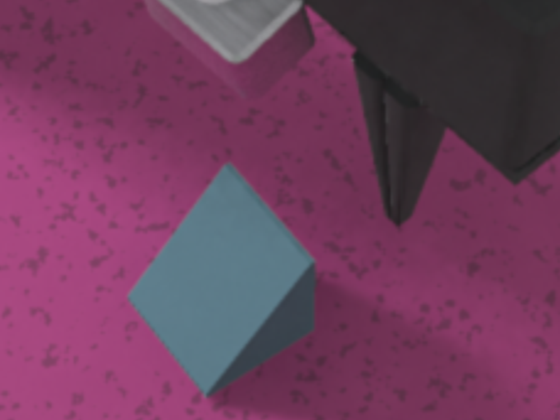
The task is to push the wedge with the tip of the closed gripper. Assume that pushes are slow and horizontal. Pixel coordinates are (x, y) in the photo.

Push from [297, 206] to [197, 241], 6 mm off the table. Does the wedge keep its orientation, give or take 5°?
No.
